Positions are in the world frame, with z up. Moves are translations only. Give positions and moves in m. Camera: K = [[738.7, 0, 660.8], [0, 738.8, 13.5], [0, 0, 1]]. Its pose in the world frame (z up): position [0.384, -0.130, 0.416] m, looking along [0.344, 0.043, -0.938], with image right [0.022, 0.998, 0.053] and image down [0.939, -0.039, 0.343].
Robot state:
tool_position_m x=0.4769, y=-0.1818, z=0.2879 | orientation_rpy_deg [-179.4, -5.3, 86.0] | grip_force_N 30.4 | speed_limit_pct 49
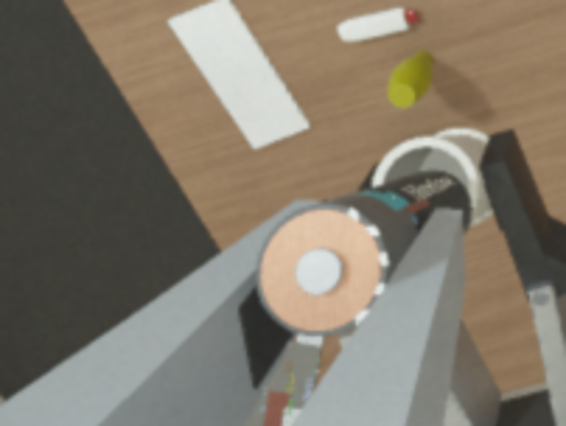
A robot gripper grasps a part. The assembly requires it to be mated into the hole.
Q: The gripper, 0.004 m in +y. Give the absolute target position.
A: x=0.4769, y=-0.1778, z=0.2879
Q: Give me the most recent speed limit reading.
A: 49%
